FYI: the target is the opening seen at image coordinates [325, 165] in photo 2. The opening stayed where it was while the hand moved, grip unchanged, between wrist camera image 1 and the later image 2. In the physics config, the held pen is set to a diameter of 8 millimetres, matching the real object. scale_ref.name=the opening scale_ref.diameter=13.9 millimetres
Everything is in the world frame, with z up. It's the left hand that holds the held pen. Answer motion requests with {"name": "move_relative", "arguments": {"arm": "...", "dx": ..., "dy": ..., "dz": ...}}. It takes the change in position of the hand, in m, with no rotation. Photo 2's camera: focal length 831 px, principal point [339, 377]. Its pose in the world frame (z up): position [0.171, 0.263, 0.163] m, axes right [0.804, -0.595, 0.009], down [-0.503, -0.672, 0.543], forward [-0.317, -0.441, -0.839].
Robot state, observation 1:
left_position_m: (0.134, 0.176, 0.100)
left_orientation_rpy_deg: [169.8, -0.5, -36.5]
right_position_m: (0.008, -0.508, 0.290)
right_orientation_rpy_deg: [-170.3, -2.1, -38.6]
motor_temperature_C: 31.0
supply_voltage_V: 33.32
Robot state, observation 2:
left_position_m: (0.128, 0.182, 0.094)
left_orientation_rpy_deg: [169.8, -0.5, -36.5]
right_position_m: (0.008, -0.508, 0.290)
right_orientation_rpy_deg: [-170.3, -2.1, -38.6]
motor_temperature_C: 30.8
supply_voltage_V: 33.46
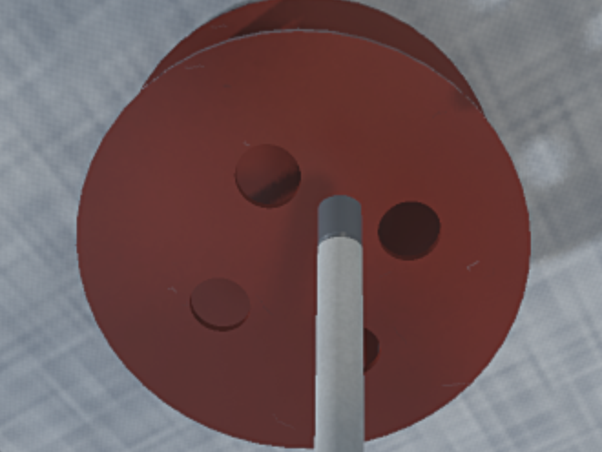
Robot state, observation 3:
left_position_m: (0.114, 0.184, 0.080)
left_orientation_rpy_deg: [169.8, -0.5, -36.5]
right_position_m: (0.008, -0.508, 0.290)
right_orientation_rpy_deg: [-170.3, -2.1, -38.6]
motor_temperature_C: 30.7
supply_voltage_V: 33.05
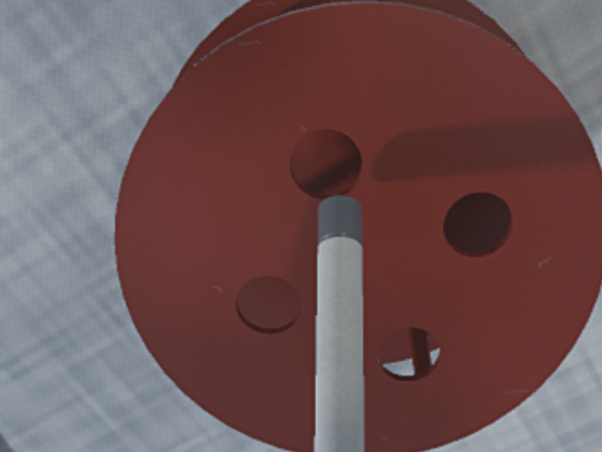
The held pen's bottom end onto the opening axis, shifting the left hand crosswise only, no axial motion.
{"name": "move_relative", "arguments": {"arm": "left", "dx": 0.001, "dy": 0.005, "dz": 0.000}}
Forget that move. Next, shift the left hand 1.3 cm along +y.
{"name": "move_relative", "arguments": {"arm": "left", "dx": 0.000, "dy": 0.013, "dz": 0.000}}
